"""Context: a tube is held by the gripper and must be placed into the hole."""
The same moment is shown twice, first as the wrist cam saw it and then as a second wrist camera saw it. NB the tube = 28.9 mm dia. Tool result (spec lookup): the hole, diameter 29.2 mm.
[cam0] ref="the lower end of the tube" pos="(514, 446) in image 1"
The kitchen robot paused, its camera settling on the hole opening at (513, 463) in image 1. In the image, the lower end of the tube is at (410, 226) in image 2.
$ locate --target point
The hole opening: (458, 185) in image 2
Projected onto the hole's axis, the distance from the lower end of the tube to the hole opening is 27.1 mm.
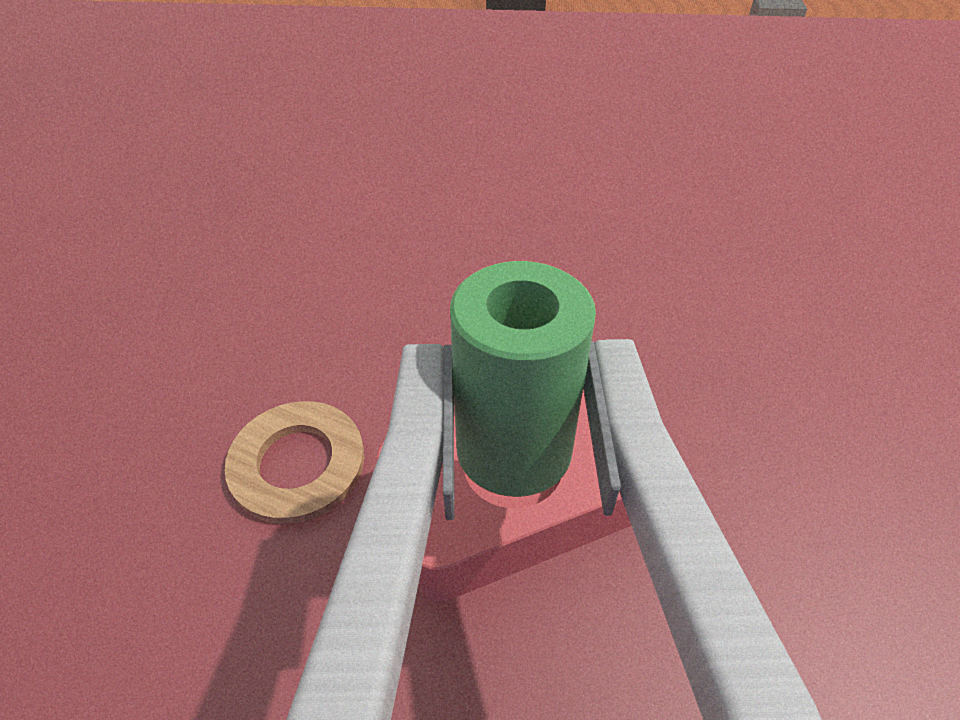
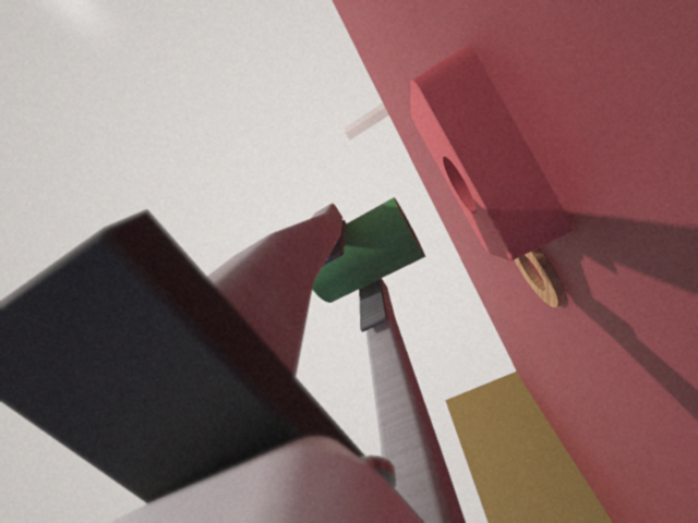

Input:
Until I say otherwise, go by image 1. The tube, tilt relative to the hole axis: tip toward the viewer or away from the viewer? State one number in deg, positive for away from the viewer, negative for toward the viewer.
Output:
-3.0
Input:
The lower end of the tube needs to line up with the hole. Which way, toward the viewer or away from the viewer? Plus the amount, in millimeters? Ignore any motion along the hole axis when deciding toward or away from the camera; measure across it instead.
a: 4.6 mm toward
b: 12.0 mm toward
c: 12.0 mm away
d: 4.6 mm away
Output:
c
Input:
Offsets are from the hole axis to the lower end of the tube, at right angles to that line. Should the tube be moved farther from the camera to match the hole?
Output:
Yes
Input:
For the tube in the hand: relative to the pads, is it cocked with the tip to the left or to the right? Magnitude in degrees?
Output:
Left, 0.1°
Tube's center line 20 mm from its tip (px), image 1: (517, 394)
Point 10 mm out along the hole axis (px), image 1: (514, 444)
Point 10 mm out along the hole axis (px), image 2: (438, 197)
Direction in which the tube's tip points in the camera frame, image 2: [0.86, -0.45, -0.25]
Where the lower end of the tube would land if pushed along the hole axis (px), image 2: (469, 194)
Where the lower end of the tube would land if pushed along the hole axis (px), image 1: (510, 499)
